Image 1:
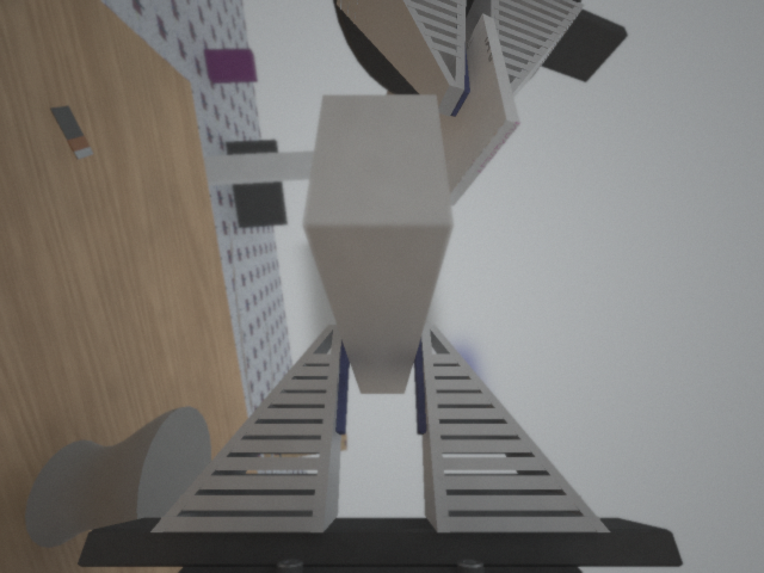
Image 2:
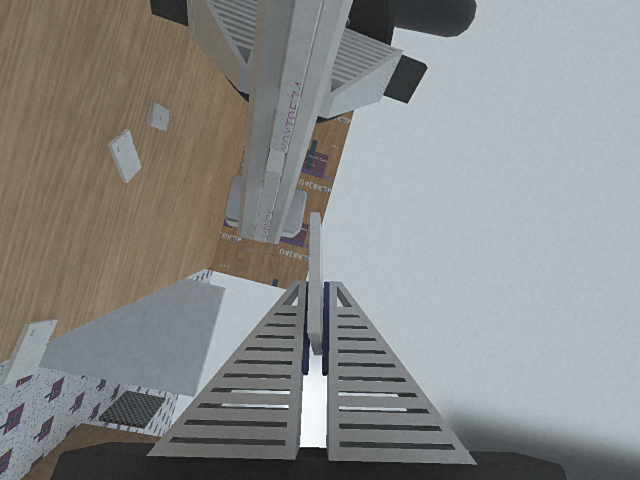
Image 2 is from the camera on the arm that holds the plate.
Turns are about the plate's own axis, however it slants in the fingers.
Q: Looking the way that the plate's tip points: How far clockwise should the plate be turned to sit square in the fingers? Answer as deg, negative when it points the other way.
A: 4
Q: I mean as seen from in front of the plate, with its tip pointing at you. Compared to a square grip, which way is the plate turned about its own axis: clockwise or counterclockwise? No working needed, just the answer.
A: Clockwise
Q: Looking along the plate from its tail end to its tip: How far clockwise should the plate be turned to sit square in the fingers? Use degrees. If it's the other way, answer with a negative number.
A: 4
